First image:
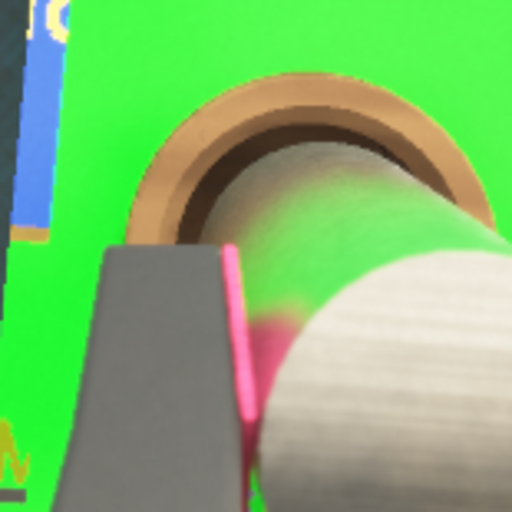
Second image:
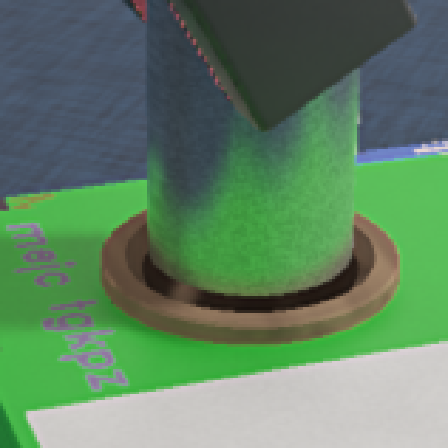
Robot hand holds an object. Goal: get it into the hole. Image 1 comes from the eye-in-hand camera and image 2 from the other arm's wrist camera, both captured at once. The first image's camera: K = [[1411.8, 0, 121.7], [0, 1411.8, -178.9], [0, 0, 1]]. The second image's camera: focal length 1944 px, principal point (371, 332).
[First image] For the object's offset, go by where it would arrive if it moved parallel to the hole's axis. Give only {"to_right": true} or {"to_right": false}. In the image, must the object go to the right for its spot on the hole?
{"to_right": false}
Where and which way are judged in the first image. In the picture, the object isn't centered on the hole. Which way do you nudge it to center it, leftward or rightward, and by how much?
Leftward, 1 mm
